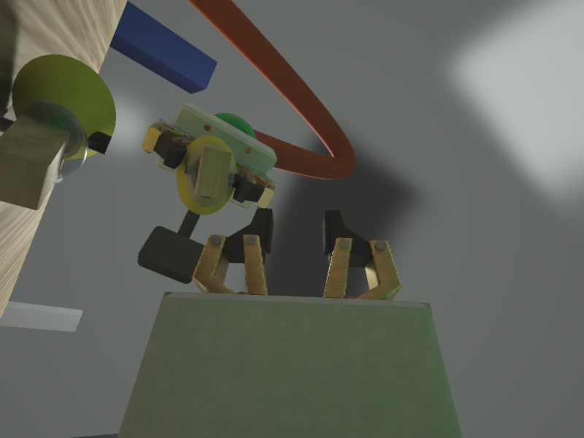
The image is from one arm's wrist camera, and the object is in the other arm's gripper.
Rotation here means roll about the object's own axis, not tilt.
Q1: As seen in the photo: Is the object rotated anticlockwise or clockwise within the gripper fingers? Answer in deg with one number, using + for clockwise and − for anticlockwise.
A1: -16
